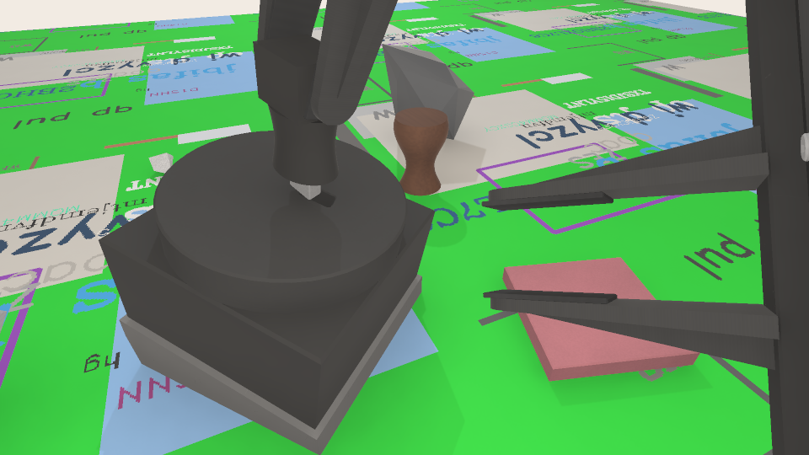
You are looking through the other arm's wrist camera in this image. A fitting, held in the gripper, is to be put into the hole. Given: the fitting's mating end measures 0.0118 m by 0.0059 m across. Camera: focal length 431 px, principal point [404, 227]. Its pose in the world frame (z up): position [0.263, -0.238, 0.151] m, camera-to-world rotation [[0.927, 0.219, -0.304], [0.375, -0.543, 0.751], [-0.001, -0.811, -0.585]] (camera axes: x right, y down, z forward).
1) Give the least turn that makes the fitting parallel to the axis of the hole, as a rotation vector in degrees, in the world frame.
[0, 3, 0]
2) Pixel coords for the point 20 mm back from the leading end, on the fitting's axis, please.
[304, 137]
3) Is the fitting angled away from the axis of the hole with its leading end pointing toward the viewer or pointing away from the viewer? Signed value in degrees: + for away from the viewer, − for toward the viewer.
-1
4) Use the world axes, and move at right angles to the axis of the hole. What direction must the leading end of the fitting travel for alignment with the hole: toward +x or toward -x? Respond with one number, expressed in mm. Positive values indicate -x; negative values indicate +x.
-4.1
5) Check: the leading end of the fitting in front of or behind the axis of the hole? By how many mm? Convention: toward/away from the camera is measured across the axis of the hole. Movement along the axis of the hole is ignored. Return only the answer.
0.8 mm behind
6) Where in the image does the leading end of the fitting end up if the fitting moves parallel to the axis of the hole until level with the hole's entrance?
[306, 193]
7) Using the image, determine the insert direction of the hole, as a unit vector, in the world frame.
[-0.20, 0.01, -0.98]
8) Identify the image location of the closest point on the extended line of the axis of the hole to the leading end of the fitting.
[319, 191]
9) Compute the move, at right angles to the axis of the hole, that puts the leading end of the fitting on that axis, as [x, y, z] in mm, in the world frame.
[4.1, 1.5, -0.8]
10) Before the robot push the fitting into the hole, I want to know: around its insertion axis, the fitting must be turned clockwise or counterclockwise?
Counterclockwise
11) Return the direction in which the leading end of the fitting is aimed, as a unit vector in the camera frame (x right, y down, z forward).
[-0.12, 0.76, 0.63]
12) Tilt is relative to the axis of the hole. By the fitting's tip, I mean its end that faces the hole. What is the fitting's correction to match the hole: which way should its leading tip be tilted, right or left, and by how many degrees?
Left, 3 degrees
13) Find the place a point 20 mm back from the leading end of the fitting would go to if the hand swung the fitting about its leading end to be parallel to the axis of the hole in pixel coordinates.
[308, 138]
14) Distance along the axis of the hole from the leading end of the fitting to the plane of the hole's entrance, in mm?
1.8 mm
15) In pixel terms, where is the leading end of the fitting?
[306, 189]
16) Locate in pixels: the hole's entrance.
[319, 195]
